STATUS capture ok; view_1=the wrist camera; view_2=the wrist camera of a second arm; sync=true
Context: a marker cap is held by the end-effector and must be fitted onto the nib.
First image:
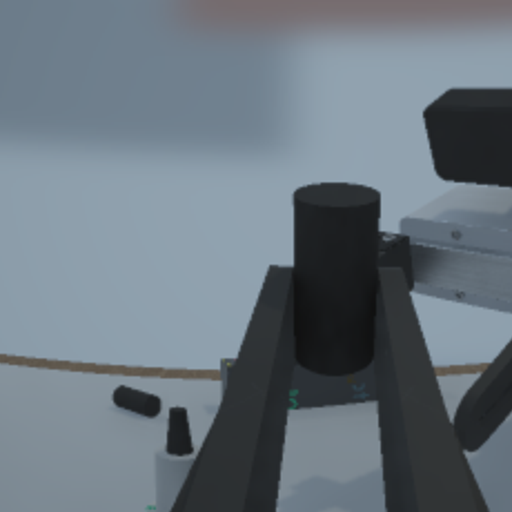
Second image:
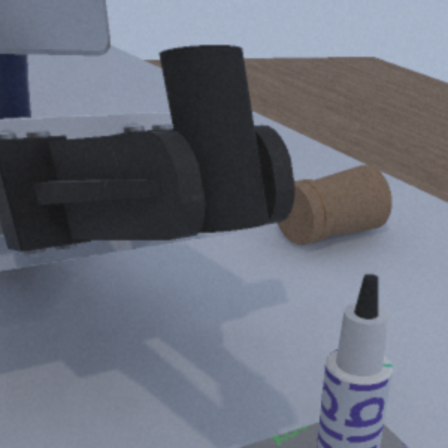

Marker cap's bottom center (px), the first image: [334, 355]
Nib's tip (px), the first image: [178, 409]
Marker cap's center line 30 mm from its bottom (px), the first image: [336, 204]
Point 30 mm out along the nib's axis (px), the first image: [176, 267]
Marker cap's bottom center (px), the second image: [231, 227]
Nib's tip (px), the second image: [371, 277]
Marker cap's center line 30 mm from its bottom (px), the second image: [203, 63]
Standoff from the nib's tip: 1.41 cm
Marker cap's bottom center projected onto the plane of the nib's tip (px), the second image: [230, 290]
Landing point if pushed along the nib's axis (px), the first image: [333, 425]
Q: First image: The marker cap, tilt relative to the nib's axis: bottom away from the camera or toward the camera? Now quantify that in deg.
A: Away, 21°
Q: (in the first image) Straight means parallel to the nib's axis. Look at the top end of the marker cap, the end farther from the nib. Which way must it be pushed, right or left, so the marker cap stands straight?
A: Right
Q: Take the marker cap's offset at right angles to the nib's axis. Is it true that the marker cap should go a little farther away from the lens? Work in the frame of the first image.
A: Yes
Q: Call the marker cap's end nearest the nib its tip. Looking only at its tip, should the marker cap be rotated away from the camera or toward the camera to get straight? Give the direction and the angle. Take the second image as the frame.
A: Away from the camera, 17°
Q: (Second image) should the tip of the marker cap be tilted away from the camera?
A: yes
